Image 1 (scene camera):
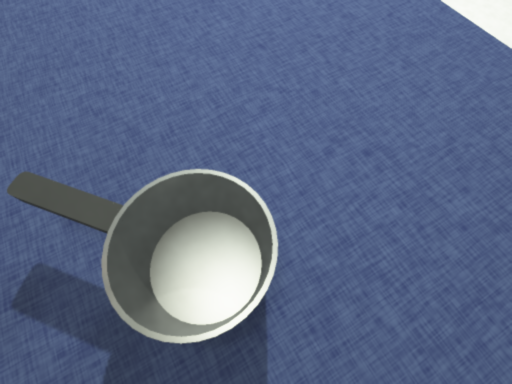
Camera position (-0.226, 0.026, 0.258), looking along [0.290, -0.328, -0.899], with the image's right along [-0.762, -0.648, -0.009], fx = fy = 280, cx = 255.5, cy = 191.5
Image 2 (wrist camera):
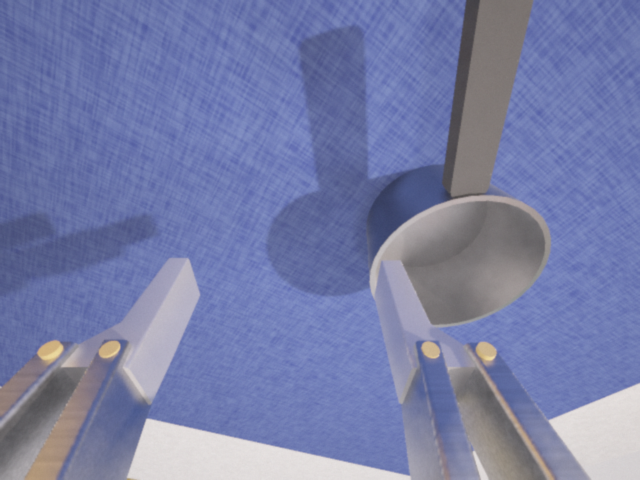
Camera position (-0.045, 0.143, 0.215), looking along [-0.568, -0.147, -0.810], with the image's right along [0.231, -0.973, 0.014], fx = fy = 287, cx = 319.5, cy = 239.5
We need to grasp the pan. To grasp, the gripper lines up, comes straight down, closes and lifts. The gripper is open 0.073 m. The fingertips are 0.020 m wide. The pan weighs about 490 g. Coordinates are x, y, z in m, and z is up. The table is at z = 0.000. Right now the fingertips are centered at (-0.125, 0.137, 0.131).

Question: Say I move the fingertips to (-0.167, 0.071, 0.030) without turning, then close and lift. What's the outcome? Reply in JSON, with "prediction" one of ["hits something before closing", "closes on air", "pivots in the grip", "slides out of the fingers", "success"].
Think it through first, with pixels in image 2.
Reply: Open fingertips: (323, 240) and (413, 241)
Their height above the table: 0.030 m
Way in: clear.
The fingers overlap it by 0.037 m from their tips.
Width at the pads: 0.009 m
Once gripped, the pads press on it about 5° from head-on.
Weight: about 490 g
Center of mass: (437, 233), 0.056 m horizontally from the middle of where it's gripped
The pads can hold that.
Answer: {"prediction": "success"}
